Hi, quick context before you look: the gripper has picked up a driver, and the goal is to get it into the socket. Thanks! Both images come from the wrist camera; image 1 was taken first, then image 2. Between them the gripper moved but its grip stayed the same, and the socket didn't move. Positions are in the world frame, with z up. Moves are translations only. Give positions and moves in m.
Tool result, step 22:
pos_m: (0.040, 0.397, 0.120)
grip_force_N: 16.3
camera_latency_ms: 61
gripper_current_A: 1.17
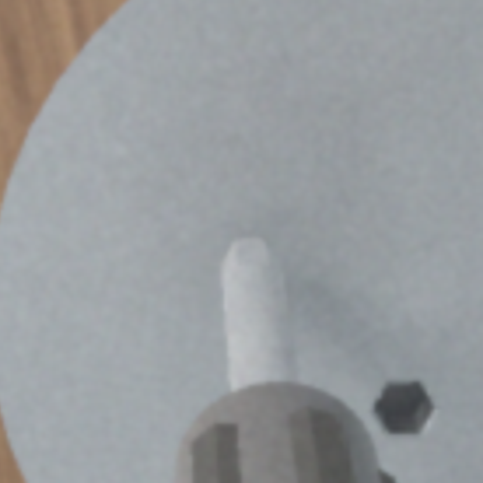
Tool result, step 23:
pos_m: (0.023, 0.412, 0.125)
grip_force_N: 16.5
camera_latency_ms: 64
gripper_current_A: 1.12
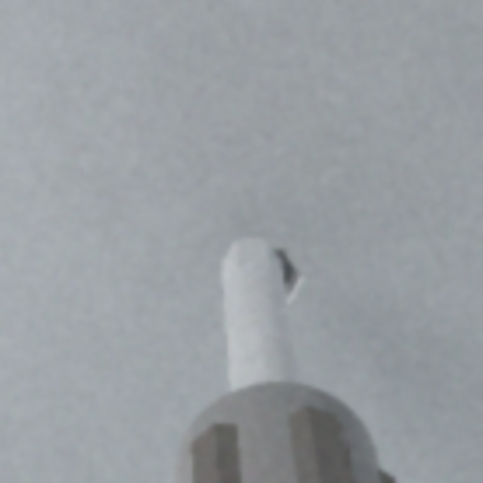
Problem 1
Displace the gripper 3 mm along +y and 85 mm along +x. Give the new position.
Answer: (0.108, 0.415, 0.125)
